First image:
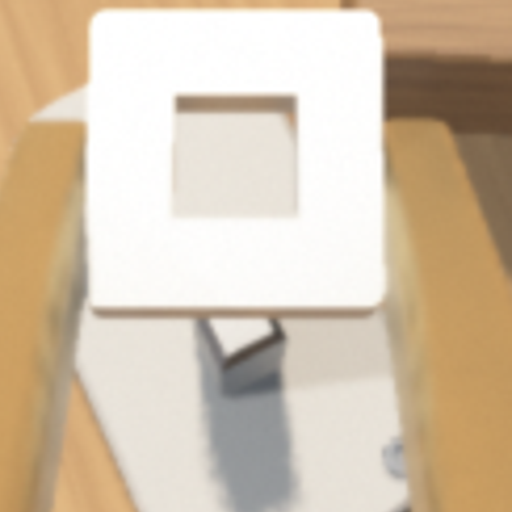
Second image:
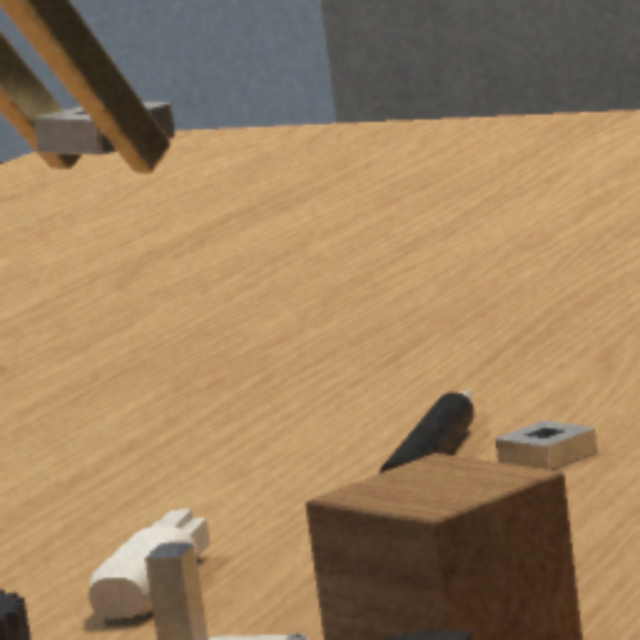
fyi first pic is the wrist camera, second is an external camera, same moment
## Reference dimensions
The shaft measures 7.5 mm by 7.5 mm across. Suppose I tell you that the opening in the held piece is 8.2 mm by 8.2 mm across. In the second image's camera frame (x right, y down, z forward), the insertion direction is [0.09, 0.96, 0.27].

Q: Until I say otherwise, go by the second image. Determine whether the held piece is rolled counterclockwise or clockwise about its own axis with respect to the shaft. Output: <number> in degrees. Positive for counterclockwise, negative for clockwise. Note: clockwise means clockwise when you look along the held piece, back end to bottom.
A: -26.3
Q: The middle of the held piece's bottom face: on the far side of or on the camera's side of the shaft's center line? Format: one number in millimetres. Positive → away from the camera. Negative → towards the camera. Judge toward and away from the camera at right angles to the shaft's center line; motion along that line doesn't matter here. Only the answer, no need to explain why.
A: 0.2
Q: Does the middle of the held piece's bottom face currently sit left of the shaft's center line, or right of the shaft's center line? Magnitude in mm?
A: 0.2 mm left
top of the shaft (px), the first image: (238, 319)
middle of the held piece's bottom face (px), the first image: (235, 174)
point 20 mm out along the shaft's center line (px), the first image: (238, 293)
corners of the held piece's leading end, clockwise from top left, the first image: (99, 36), (372, 37), (377, 319), (89, 320)
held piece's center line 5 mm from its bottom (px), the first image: (235, 160)
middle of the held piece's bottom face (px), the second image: (107, 145)
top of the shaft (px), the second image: (168, 546)
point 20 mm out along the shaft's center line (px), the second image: (154, 447)
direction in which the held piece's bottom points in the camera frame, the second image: [0.09, 0.96, 0.27]
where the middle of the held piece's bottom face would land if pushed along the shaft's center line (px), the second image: (167, 545)
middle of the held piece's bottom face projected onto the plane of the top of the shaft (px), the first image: (235, 319)
